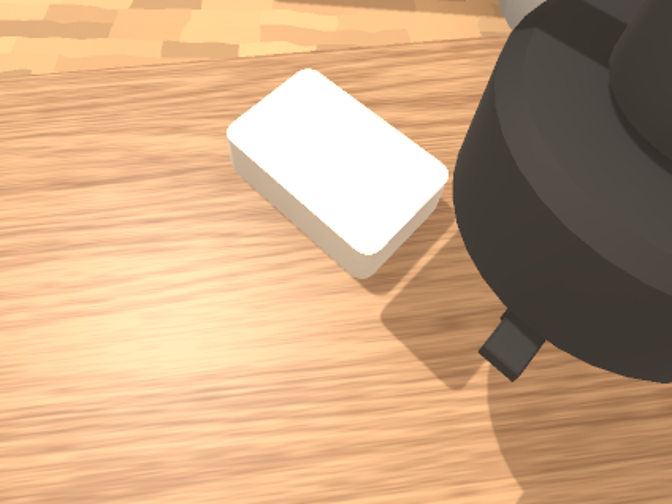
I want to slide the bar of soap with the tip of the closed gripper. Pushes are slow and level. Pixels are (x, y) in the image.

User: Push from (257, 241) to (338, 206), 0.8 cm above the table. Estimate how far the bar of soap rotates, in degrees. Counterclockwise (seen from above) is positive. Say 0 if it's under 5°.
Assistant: 20

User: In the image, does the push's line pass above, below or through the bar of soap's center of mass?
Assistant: Below it

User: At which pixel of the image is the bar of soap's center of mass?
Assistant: (333, 167)

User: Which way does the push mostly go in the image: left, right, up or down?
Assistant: right
